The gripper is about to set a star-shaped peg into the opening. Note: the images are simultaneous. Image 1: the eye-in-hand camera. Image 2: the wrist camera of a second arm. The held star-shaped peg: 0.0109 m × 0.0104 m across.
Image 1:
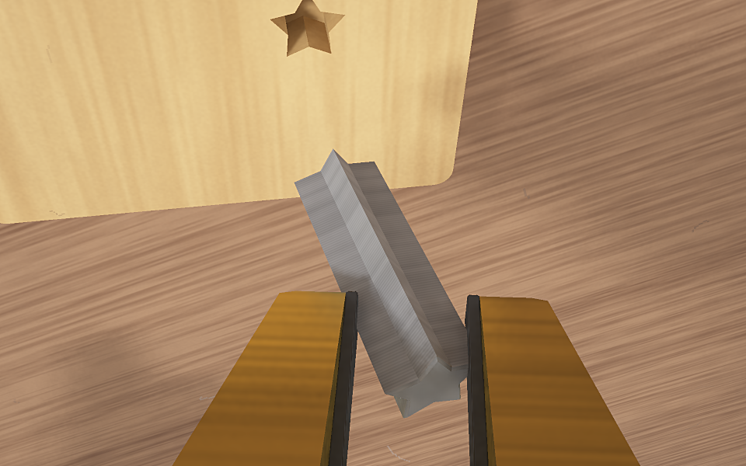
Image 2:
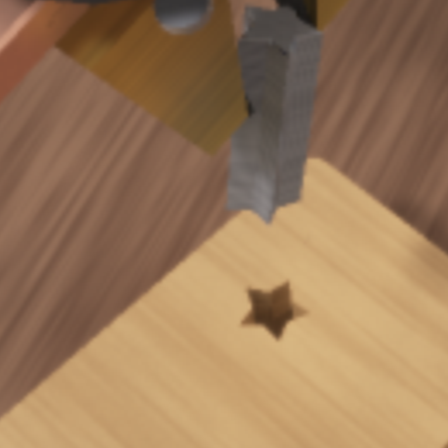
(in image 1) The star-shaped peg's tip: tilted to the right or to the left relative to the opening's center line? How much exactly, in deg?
left, 11°

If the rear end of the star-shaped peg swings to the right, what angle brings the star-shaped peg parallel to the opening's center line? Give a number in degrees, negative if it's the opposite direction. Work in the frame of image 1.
-11

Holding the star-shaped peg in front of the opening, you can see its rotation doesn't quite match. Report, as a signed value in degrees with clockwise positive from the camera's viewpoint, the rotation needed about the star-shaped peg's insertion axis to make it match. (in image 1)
+3 degrees

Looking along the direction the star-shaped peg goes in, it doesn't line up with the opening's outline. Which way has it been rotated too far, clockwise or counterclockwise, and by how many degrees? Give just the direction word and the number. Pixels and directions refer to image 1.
counterclockwise 3

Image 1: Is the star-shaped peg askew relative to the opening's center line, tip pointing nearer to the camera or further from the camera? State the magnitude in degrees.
nearer, 2°

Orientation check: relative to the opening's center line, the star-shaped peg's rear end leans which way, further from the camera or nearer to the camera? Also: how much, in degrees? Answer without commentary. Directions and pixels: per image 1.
further, 2°

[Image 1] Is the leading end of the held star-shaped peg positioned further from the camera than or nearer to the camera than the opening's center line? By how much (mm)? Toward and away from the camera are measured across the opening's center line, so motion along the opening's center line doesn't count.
further, 1.1 mm

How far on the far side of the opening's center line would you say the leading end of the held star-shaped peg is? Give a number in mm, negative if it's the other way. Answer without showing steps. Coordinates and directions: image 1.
1.1

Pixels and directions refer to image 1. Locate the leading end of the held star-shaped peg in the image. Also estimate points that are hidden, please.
(334, 180)

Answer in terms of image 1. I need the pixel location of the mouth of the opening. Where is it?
(308, 28)

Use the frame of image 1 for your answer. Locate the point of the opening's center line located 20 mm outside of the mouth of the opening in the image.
(322, 103)

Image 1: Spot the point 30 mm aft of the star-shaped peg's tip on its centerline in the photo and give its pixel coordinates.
(423, 364)

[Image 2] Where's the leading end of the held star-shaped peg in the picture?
(260, 197)

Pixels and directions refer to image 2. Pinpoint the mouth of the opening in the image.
(272, 309)

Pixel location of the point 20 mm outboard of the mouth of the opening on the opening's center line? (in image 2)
(264, 246)

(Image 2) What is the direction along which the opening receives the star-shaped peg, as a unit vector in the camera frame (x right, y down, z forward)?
[-0.03, 0.51, 0.86]

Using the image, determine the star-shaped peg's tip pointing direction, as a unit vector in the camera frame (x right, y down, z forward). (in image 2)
[-0.16, 0.61, 0.77]

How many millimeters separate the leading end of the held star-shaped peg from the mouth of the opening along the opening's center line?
35.1 mm

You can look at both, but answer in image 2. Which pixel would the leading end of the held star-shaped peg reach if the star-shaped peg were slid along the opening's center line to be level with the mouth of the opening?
(276, 314)

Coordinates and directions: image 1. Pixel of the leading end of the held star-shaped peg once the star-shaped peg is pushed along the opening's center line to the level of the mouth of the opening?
(306, 34)
